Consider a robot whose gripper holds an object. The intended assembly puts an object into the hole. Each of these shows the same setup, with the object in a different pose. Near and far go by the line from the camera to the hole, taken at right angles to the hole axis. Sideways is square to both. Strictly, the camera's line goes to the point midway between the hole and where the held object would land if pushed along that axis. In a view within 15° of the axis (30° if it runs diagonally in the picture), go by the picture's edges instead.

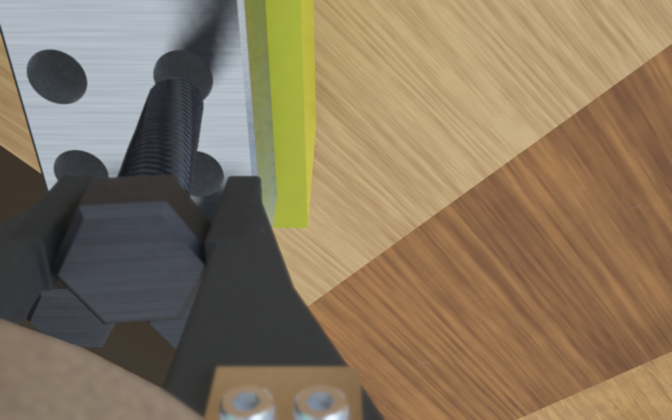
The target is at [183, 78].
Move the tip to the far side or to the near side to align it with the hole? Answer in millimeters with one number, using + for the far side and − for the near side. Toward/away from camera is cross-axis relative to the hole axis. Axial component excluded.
-1
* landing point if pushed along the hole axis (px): [184, 83]

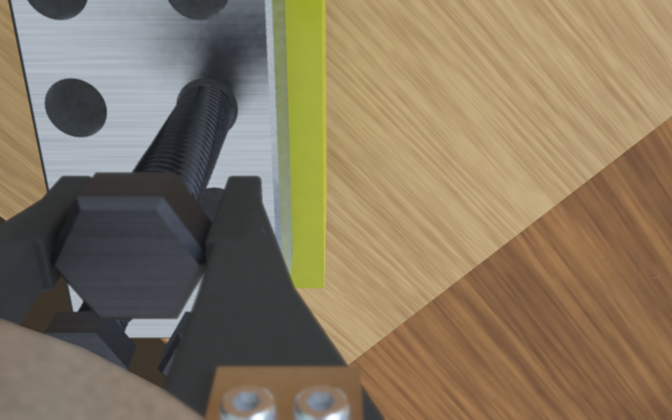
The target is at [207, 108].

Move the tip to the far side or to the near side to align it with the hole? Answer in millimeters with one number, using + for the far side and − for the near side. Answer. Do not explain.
0
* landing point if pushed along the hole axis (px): [207, 108]

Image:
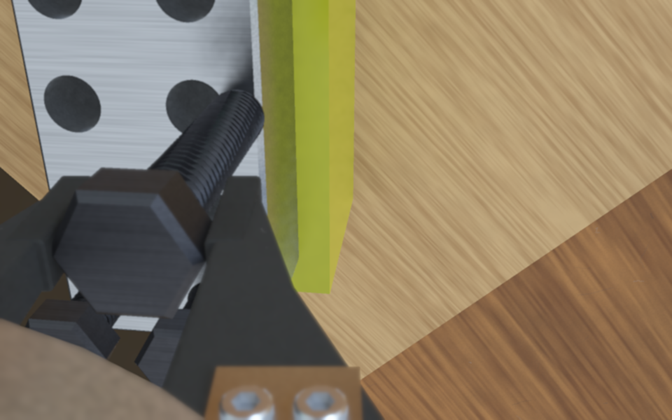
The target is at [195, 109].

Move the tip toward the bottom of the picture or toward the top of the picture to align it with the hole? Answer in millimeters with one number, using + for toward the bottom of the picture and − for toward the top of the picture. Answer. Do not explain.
0
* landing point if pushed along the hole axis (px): [240, 112]

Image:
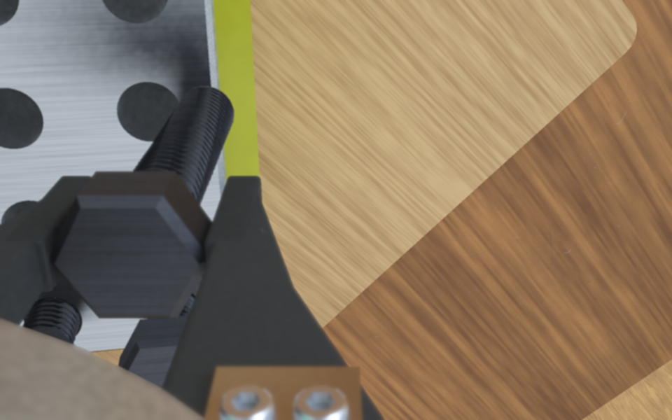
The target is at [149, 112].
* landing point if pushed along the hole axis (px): [207, 110]
